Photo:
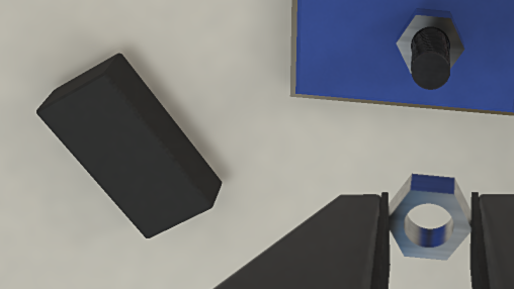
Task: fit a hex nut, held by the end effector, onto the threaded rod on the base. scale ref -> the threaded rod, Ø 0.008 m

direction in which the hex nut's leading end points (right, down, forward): [0.04, -0.49, 0.87]
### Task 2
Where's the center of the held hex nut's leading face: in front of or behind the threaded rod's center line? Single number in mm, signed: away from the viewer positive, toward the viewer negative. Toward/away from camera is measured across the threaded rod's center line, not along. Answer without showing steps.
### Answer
16.3
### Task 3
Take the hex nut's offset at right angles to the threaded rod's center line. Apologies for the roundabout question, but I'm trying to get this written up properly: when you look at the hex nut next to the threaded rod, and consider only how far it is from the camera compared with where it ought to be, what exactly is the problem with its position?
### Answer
It's too far from the camera
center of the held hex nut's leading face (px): [430, 207]
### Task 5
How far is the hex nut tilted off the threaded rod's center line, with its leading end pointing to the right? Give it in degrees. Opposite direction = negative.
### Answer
2
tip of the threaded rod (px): [430, 71]
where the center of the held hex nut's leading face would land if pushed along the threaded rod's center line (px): [429, 149]
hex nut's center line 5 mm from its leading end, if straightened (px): [430, 220]
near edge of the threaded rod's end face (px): [430, 51]
